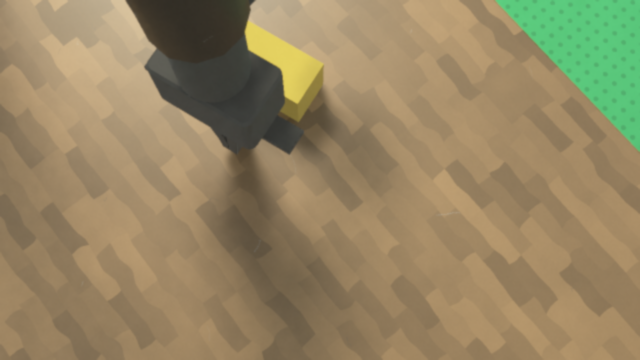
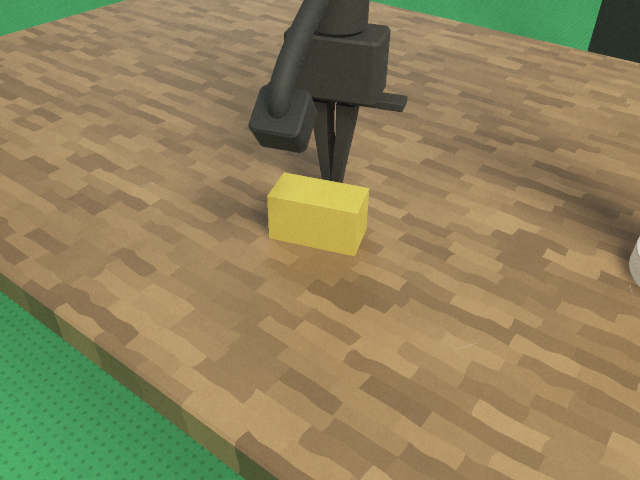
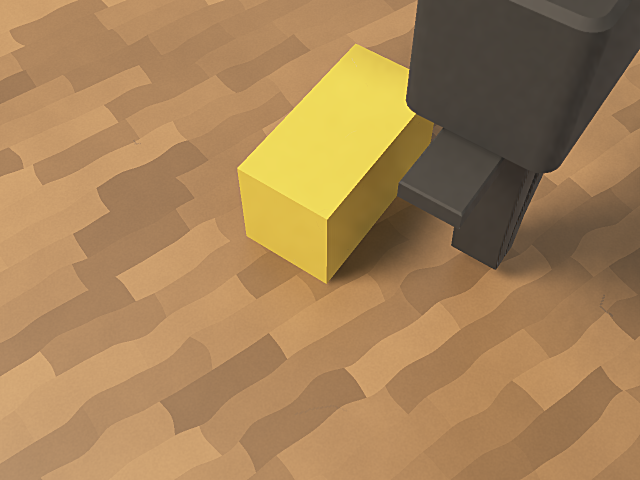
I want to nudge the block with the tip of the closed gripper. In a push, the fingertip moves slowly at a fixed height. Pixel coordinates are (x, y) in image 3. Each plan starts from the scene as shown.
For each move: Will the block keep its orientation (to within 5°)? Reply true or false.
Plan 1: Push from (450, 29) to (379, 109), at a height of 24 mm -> true
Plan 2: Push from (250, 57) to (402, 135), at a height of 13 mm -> false
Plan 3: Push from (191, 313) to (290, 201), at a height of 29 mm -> true
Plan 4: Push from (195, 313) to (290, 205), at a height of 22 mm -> true
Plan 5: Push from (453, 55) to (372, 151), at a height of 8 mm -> true
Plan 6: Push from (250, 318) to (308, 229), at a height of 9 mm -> true
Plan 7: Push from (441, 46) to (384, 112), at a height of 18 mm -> true
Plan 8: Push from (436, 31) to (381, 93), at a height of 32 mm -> true
